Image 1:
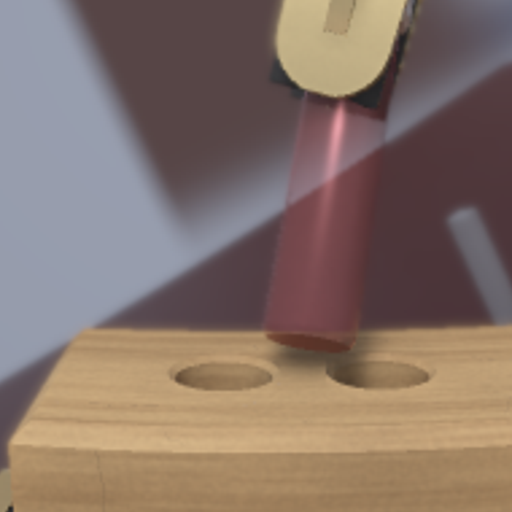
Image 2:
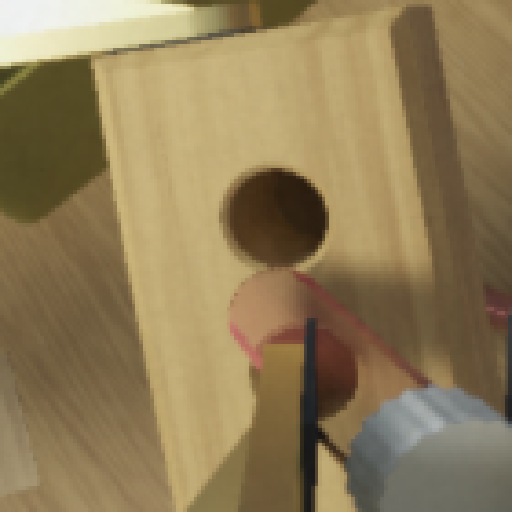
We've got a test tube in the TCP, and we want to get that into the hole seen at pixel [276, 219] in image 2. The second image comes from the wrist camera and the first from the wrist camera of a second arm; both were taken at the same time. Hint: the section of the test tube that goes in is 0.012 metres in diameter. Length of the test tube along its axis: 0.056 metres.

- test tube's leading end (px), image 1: (307, 343)
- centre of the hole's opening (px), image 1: (223, 371)
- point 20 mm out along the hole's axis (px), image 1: (222, 222)
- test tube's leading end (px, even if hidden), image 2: (275, 311)
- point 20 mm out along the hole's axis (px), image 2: (233, 246)
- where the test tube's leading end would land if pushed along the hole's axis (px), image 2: (283, 304)
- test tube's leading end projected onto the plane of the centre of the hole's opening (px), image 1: (307, 374)
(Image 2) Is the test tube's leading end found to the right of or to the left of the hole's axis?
right
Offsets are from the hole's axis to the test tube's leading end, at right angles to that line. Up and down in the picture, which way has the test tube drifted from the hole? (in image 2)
Down
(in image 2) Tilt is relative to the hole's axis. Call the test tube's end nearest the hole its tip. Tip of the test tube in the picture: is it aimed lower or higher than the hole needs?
higher
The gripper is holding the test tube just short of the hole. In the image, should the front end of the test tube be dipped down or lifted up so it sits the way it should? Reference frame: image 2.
down
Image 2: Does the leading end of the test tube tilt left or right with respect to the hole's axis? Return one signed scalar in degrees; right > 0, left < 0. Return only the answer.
-29.2
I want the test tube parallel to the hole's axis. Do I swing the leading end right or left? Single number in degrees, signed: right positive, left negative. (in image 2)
29.2
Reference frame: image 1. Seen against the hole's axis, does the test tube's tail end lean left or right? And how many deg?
right, 10.0°
